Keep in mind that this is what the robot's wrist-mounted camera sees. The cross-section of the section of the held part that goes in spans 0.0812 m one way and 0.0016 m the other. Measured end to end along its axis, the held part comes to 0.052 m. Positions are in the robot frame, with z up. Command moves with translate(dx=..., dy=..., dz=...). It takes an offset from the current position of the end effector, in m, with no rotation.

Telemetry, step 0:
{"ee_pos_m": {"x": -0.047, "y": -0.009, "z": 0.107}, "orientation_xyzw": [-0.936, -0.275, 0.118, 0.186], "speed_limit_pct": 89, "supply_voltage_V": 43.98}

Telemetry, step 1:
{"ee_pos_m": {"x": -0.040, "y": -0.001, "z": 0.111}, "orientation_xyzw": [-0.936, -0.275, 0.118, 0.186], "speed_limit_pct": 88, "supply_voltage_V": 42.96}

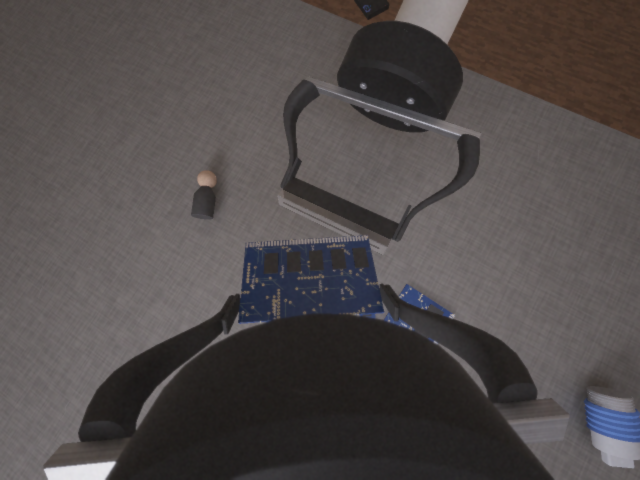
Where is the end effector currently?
{"x": -0.040, "y": -0.001, "z": 0.111}

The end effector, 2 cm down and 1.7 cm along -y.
translate(dx=0.000, dy=-0.017, dz=-0.020)

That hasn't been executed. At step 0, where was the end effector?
{"x": -0.047, "y": -0.009, "z": 0.107}
